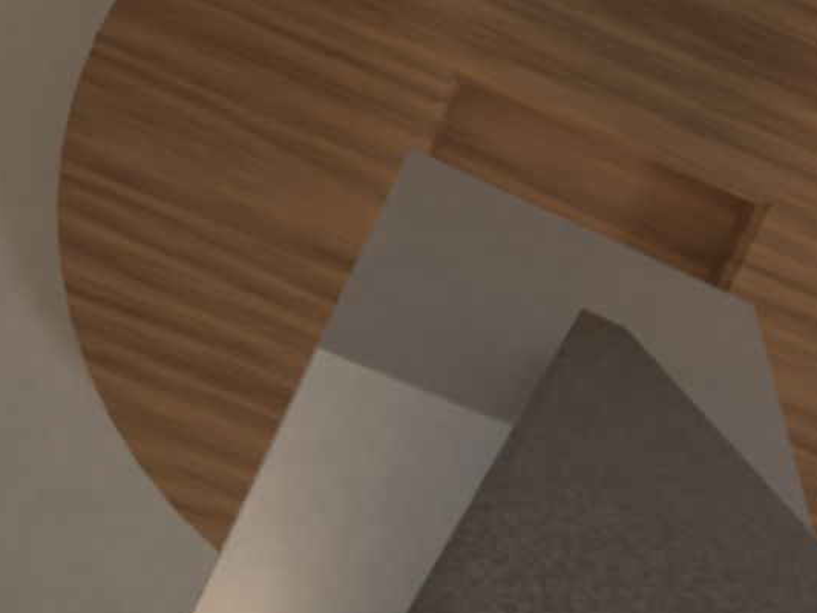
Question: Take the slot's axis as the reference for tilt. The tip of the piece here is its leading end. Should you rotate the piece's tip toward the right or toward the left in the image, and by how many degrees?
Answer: Toward the right, 5°

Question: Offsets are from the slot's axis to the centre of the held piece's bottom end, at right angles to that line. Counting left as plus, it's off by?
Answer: 1.7 mm

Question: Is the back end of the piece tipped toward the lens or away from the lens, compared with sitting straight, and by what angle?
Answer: Away from the lens, 7°

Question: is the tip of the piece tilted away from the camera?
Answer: no

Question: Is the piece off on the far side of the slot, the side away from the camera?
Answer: No

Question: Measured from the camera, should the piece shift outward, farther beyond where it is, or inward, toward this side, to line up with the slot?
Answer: Outward

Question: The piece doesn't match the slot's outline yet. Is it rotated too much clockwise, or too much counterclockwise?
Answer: It's rotated too much clockwise.

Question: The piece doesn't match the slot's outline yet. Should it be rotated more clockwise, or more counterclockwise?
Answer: It should be rotated more counterclockwise.

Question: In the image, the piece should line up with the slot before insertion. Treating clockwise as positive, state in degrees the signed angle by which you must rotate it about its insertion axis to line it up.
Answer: -4°
